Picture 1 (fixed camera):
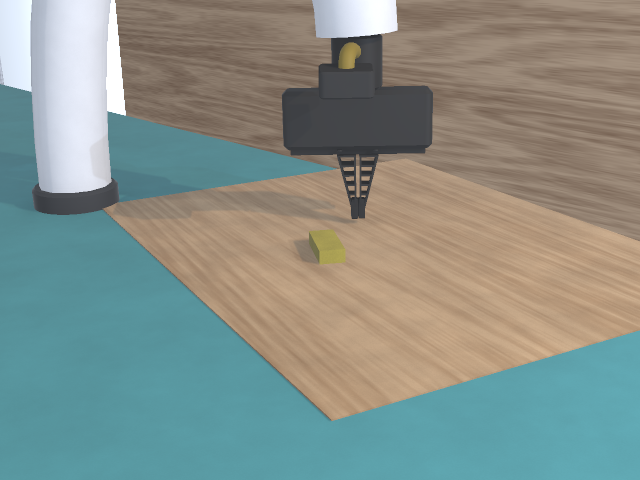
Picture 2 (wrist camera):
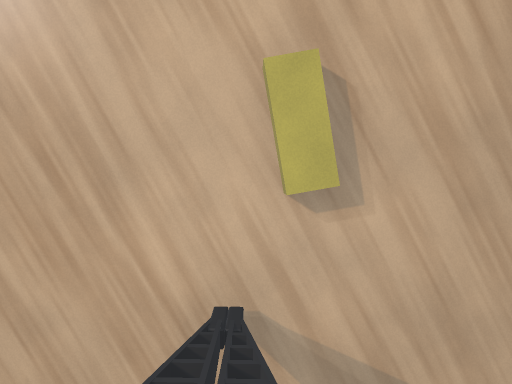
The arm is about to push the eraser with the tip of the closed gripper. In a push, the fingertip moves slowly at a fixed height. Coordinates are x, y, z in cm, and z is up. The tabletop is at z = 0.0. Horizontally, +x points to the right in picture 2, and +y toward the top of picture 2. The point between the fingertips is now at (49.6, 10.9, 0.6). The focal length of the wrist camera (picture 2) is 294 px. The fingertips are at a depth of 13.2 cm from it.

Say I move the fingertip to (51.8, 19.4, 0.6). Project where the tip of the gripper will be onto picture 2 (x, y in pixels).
(277, 121)

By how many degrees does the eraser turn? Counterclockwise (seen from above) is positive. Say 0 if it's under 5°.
0
